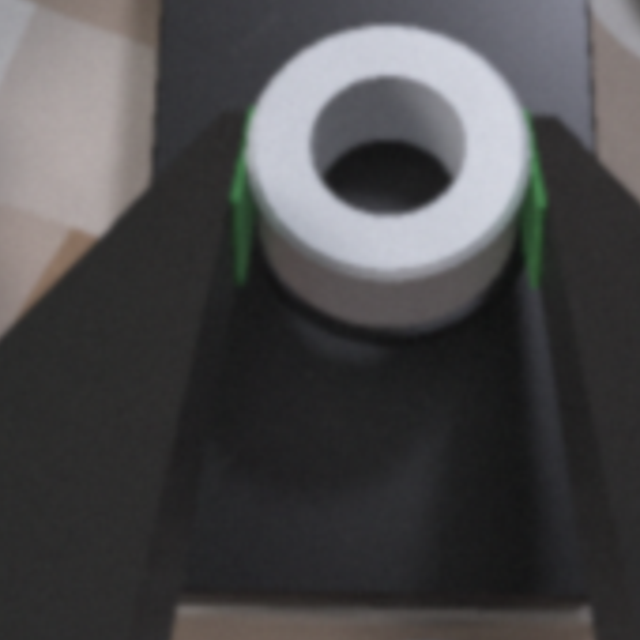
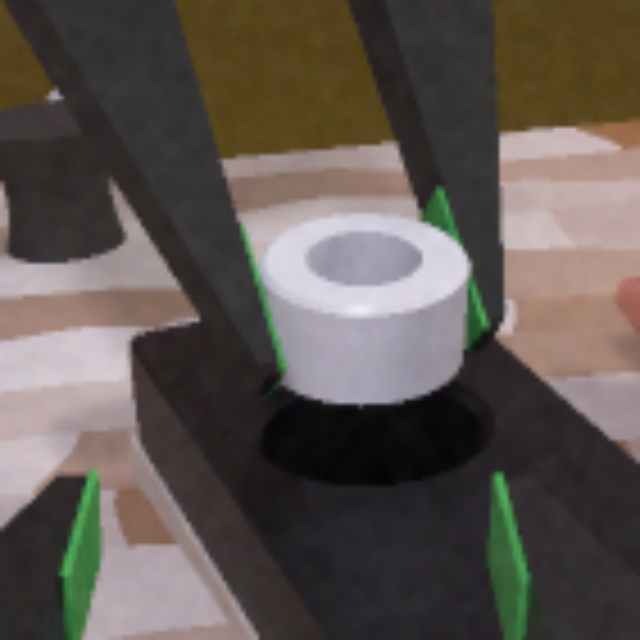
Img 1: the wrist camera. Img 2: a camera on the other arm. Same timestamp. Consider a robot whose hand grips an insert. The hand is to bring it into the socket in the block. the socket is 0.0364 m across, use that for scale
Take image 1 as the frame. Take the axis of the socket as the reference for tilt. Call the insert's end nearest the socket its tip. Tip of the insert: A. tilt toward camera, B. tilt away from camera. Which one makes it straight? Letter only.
B
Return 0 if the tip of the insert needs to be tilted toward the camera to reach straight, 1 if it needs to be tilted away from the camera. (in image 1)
1
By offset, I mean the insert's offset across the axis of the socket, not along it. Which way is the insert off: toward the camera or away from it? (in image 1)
Toward the camera, 4 mm.
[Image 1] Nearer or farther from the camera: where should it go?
farther
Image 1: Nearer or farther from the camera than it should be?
nearer
